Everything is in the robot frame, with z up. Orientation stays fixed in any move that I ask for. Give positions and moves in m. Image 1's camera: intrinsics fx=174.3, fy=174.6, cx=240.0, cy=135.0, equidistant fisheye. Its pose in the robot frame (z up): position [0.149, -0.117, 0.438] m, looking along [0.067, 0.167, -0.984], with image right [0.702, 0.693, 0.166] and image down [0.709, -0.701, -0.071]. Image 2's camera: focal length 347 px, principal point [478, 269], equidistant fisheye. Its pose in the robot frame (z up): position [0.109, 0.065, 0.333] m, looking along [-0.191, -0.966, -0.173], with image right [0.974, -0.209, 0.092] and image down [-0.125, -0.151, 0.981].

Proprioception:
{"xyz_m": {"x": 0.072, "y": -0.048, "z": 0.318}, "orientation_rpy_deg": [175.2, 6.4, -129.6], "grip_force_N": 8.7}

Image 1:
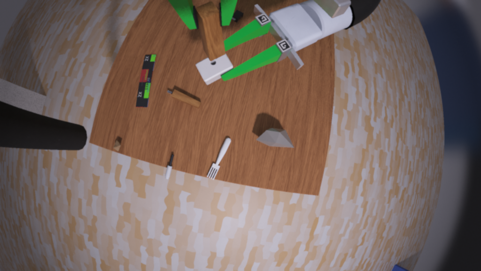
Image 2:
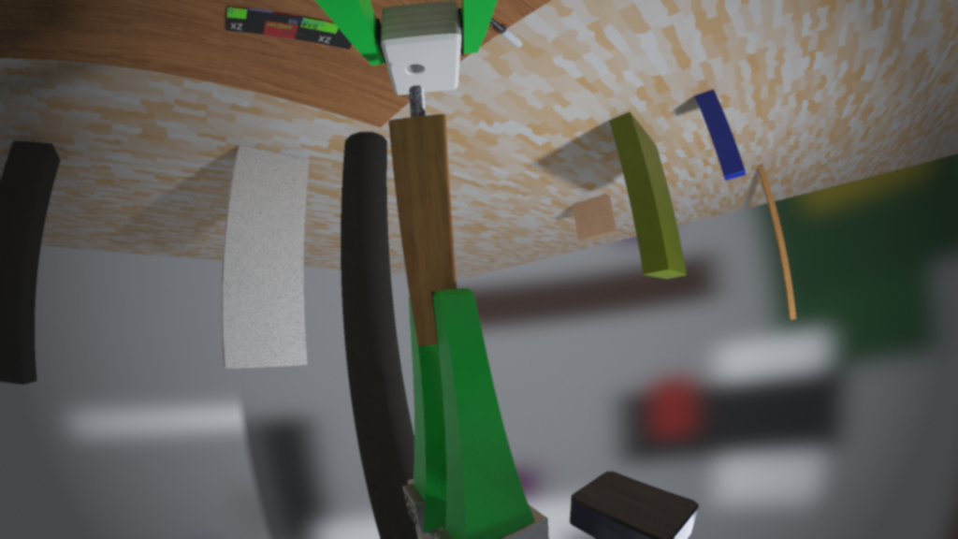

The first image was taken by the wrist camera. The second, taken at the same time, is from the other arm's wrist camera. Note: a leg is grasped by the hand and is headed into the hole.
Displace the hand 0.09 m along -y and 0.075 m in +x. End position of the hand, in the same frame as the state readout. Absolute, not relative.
{"x": 0.147, "y": -0.138, "z": 0.318}
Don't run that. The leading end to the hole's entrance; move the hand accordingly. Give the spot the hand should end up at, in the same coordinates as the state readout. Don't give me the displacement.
{"x": 0.071, "y": -0.050, "z": 0.305}
